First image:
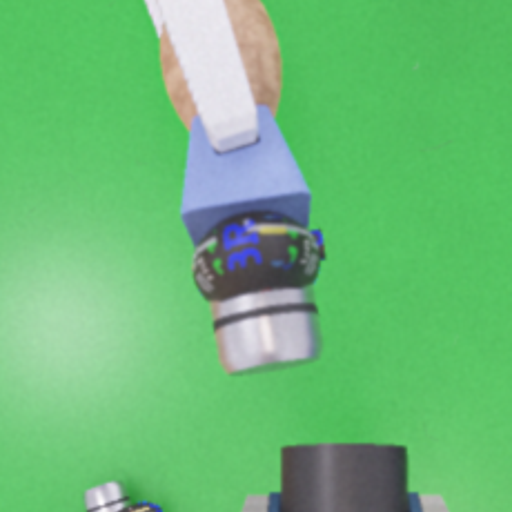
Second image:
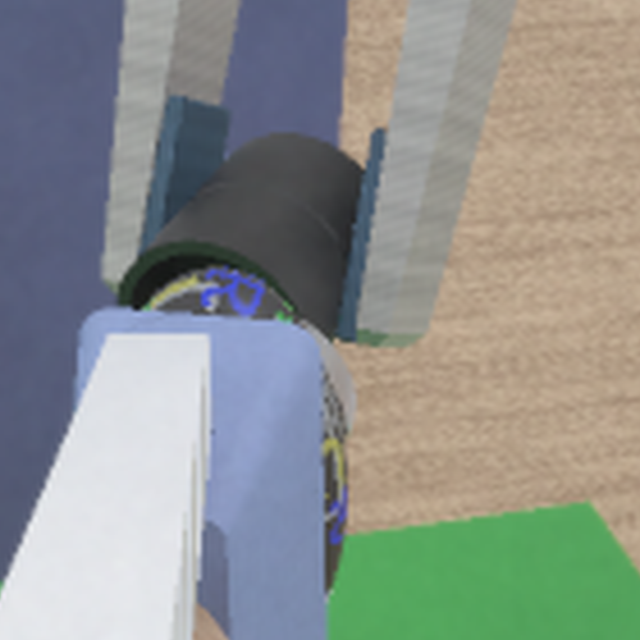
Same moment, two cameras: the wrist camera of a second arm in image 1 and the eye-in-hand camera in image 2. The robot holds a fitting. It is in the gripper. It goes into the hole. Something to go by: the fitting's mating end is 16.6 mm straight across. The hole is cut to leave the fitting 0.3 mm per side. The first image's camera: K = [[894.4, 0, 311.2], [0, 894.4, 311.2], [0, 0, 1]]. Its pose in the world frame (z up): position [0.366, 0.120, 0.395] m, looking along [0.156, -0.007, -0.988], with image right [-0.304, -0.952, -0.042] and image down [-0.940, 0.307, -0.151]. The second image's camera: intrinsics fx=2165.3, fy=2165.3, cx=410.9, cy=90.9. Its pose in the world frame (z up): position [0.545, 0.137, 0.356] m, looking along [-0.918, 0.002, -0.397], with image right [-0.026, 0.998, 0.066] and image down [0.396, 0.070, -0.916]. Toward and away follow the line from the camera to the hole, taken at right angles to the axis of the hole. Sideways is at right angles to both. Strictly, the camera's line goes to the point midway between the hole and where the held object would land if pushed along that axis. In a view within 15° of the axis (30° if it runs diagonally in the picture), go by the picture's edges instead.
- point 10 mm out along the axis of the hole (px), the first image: (343, 384)
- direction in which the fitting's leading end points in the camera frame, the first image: [0.18, 0.97, -0.15]
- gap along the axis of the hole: 12.1 mm
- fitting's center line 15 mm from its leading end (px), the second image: (226, 475)
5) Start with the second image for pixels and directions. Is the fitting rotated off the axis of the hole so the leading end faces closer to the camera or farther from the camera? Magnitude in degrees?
9 degrees farther
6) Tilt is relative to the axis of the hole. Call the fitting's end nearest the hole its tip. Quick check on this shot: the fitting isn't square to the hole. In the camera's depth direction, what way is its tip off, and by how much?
Away from the camera, 9°
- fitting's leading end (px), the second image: (267, 382)
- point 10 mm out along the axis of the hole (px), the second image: (166, 390)
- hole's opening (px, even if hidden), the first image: (343, 447)
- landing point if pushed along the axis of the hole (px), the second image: (317, 312)
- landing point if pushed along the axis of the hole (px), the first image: (273, 445)
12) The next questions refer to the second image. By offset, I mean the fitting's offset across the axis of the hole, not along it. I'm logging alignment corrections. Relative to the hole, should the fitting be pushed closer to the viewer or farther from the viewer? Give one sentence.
It should be pushed farther from the viewer.
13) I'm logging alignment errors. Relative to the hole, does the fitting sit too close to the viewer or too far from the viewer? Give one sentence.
It sits too close to the viewer.
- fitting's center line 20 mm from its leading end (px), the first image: (252, 243)
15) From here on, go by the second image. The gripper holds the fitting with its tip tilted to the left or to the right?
The tip is tilted to the left.
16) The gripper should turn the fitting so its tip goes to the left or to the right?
So the tip goes to the right.
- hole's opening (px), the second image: (211, 333)
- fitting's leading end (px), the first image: (274, 366)
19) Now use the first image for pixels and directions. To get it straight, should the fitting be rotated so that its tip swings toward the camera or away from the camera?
Toward the camera
